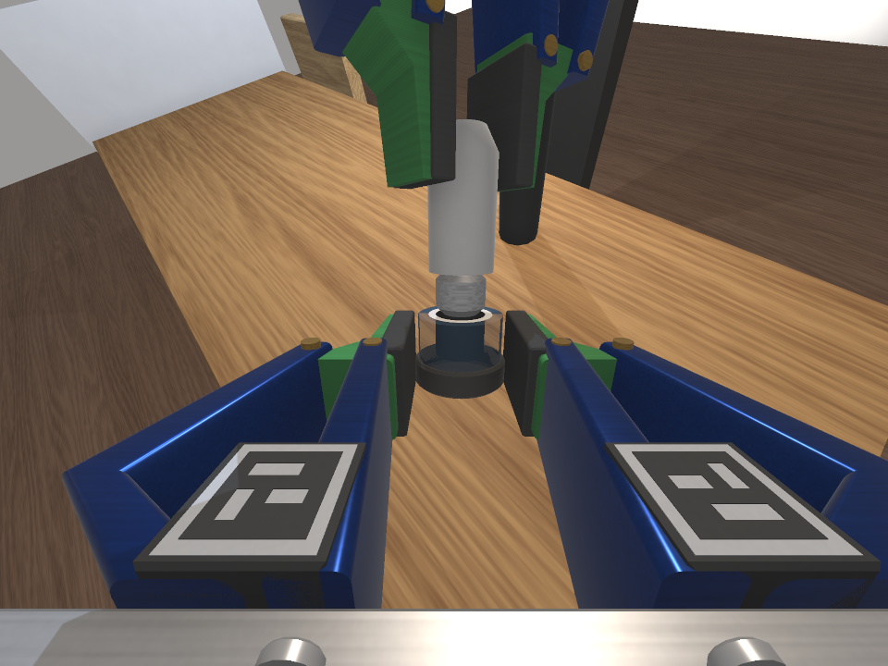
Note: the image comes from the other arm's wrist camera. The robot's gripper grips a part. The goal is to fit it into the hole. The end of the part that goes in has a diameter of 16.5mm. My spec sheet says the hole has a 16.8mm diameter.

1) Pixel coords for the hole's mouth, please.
[460, 313]
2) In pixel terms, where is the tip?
[460, 312]
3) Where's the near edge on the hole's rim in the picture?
[460, 320]
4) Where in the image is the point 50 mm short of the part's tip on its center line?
[463, 146]
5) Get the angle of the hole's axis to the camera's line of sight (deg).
75°
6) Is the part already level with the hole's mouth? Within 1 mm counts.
yes
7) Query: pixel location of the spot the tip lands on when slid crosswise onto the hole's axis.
[460, 312]
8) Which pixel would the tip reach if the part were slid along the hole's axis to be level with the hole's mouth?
[460, 313]
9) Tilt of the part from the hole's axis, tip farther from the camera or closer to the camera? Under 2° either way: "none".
none
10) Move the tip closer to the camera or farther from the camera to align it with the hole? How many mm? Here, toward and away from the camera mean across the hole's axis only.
0.0 mm
